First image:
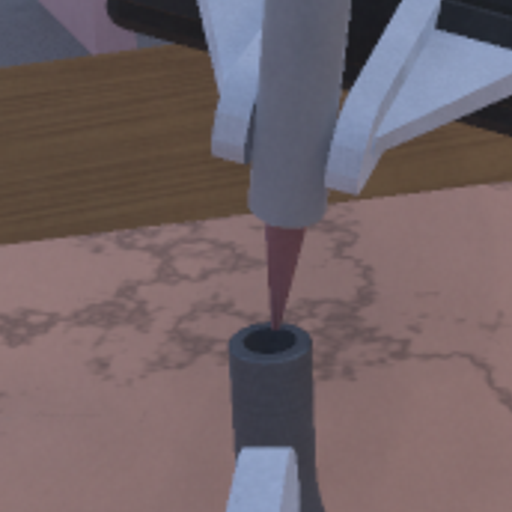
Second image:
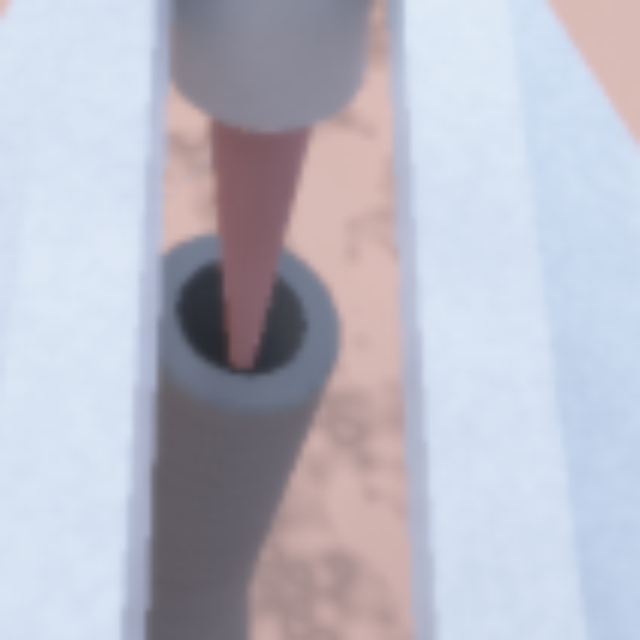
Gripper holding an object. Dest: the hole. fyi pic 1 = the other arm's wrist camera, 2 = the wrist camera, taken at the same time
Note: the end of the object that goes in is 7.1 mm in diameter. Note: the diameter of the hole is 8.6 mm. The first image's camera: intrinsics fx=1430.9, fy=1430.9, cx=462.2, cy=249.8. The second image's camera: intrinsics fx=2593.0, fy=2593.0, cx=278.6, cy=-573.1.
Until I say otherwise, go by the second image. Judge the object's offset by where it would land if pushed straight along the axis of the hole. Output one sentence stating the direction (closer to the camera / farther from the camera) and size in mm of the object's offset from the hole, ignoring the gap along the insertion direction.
The object is 3.4 mm closer to the camera.
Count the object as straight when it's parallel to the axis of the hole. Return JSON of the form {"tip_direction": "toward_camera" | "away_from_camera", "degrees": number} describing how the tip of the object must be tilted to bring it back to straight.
{"tip_direction": "away_from_camera", "degrees": 6.1}
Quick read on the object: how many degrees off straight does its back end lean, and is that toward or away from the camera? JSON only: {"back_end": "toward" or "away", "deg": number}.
{"back_end": "away", "deg": 6.1}
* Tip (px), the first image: (275, 327)
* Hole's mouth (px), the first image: (270, 340)
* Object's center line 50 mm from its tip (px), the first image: (302, 54)
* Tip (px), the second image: (242, 360)
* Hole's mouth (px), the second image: (241, 316)
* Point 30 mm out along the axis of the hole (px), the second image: (352, 3)
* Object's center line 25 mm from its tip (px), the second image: (266, 47)
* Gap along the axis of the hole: 0.5 mm
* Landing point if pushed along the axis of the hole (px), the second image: (240, 365)
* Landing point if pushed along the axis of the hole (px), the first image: (275, 330)
